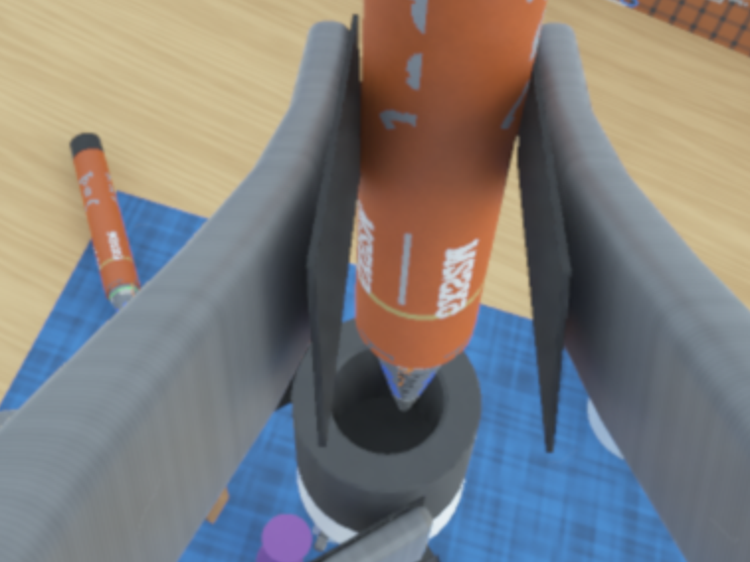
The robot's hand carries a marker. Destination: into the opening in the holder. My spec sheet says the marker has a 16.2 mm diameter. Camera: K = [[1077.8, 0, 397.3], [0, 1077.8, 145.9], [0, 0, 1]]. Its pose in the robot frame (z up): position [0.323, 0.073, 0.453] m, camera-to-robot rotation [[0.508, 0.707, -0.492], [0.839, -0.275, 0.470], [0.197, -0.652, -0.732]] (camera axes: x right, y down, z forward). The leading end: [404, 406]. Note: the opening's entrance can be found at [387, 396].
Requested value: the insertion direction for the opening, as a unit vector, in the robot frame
[0.00, 0.18, -0.98]
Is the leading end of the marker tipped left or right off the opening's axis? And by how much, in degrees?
0°
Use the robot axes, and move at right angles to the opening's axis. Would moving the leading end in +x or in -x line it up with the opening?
-x
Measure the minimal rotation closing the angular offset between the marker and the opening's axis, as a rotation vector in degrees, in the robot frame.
[0, 0, 0]
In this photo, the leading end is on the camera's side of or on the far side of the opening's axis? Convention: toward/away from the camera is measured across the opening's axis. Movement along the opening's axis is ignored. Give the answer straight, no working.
Camera's side
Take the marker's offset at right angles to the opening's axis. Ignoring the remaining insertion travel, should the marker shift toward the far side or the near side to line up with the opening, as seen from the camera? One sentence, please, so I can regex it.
It should shift toward the far side.
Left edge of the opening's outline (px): [329, 390]
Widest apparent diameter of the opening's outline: 115 px
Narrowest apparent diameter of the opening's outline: 108 px
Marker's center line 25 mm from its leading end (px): [412, 334]
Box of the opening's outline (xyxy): [329, 344, 444, 452]
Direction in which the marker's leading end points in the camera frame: [-0.04, 0.59, 0.80]
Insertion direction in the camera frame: [-0.04, 0.59, 0.80]
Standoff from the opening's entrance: 7.8 mm
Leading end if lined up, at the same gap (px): [388, 377]
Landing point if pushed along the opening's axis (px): [401, 425]
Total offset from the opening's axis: 5.4 mm
